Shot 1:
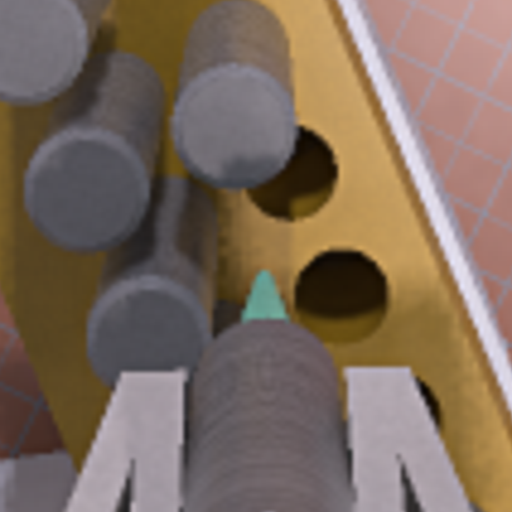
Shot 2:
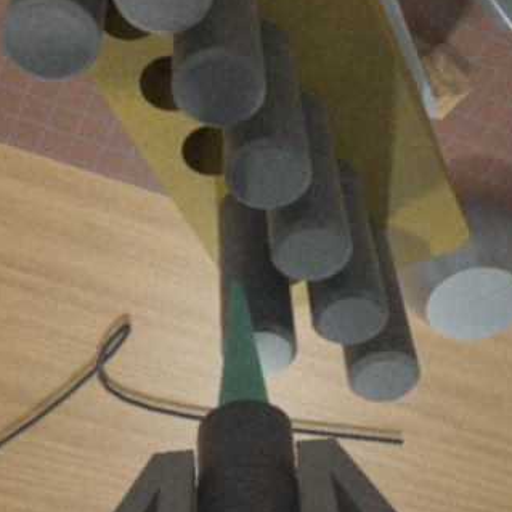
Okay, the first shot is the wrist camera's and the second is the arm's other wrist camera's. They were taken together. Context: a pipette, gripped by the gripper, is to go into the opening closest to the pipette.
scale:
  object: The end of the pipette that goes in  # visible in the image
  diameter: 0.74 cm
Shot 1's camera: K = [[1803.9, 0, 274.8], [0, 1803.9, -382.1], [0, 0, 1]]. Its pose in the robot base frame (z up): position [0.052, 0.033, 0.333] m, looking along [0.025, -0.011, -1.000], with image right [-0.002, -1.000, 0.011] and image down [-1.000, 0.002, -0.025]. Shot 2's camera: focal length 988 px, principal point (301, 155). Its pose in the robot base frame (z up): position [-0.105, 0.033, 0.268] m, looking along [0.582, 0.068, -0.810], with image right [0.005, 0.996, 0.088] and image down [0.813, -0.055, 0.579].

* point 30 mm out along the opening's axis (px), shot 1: (295, 260)
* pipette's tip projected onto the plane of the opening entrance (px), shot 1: (262, 174)
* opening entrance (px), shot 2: (212, 150)
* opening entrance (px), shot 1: (289, 172)
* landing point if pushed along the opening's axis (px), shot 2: (230, 149)
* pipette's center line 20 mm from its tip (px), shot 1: (265, 360)

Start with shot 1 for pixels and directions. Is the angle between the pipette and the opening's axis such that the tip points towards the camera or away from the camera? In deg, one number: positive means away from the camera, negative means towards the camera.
0
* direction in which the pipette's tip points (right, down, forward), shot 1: [-0.01, 0.02, 1.00]
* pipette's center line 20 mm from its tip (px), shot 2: (242, 390)
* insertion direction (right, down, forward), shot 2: [-0.09, -0.58, 0.81]
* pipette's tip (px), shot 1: (264, 278)
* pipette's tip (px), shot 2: (237, 284)
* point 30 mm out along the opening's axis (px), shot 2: (215, 266)

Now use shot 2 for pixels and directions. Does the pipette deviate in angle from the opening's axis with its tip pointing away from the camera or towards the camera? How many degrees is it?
0°
